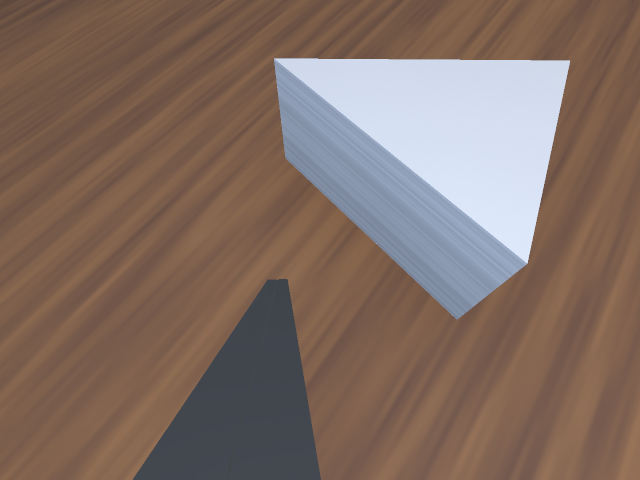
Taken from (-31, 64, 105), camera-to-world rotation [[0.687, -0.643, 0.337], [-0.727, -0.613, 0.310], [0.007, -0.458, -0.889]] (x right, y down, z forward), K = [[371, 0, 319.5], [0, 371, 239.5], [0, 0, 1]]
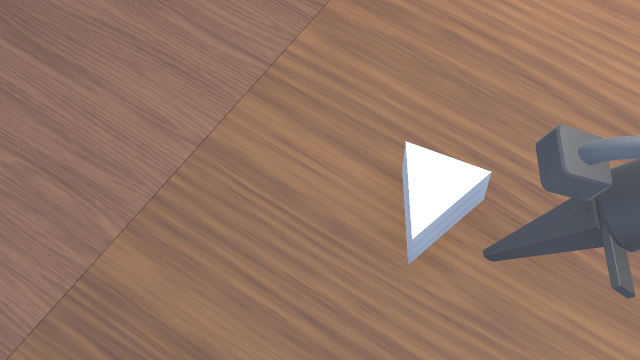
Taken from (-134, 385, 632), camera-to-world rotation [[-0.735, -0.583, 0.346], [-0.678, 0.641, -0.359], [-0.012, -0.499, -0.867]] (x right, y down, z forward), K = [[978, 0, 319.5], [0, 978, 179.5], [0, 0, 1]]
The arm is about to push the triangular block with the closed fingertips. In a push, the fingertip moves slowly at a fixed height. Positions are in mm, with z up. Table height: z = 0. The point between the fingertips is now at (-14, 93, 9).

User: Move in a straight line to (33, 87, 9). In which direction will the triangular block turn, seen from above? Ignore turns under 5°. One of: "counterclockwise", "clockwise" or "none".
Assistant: none

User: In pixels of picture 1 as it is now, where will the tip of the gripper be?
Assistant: (403, 201)
